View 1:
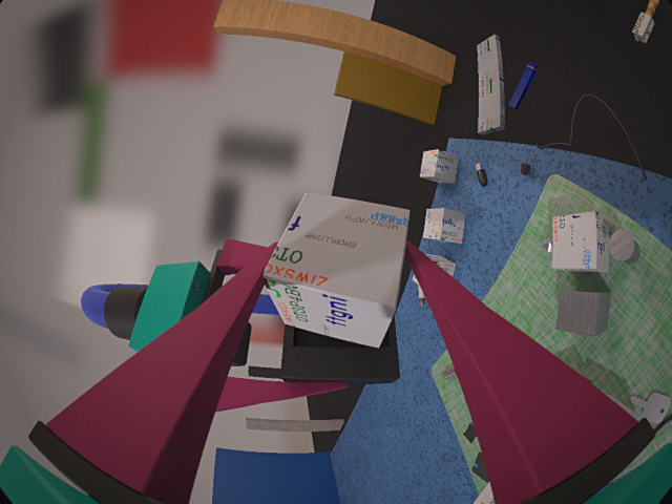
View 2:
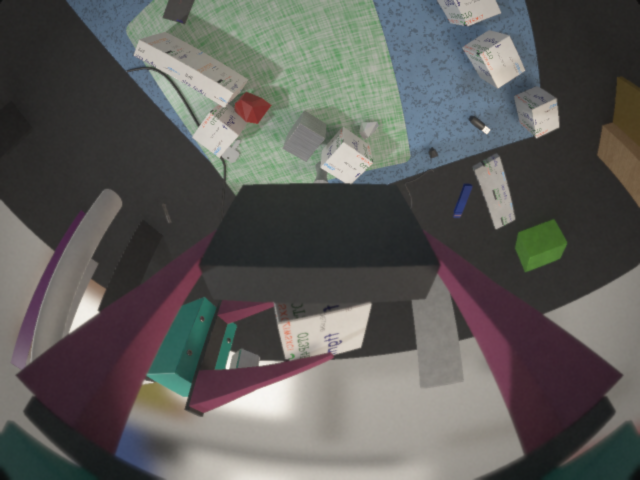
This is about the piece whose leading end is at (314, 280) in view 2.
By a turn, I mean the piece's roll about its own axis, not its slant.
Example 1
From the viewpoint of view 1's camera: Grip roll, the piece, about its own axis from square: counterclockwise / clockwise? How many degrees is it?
15° clockwise
